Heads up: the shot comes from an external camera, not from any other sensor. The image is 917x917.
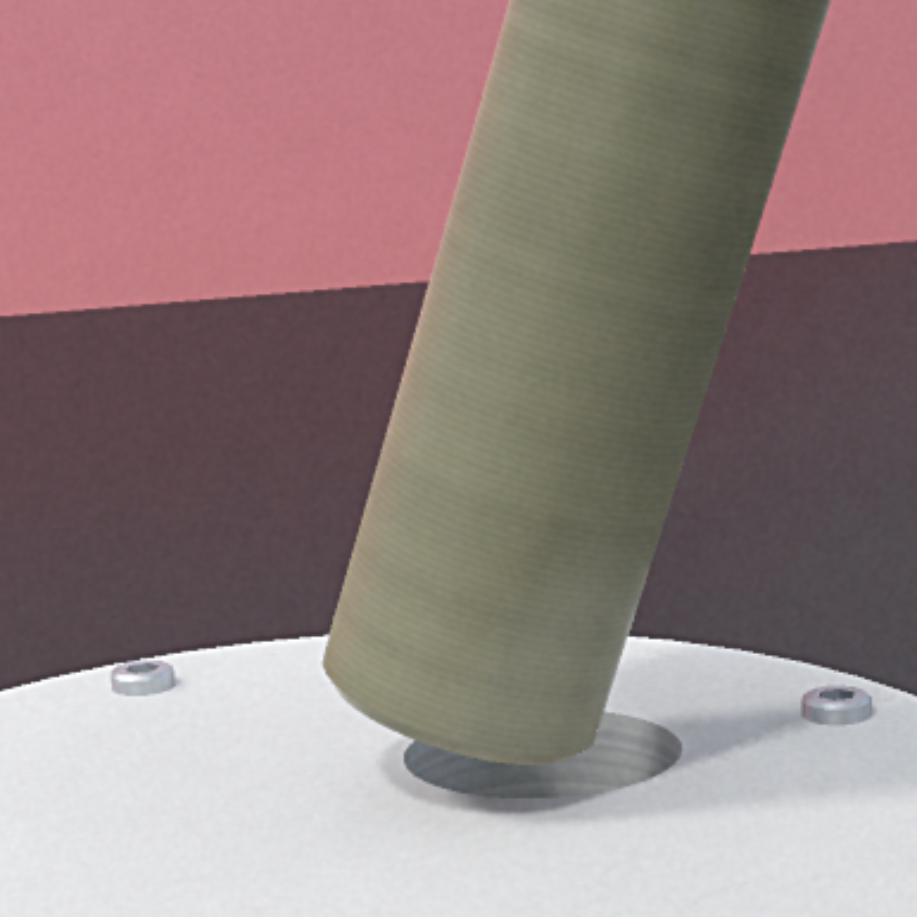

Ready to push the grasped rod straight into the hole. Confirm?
No. Swing the grasped rod's rear end 19 degrees left, pivoting on its leading end. Move the grasped rod 0.62 cm right and 0.69 cm farther from the camera. Then slide it straight in.
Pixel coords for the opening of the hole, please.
[542, 751]
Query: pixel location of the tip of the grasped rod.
[454, 711]
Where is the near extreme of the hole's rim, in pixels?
[546, 798]
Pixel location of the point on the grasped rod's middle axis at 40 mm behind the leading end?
[621, 161]
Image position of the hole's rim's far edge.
[538, 709]
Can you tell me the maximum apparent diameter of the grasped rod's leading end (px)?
252 px
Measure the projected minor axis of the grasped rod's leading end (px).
76 px
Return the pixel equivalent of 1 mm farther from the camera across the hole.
4.3
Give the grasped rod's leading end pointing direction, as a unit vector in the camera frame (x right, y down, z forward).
[-0.27, 0.92, 0.30]
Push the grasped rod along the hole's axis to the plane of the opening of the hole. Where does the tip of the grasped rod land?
[458, 786]
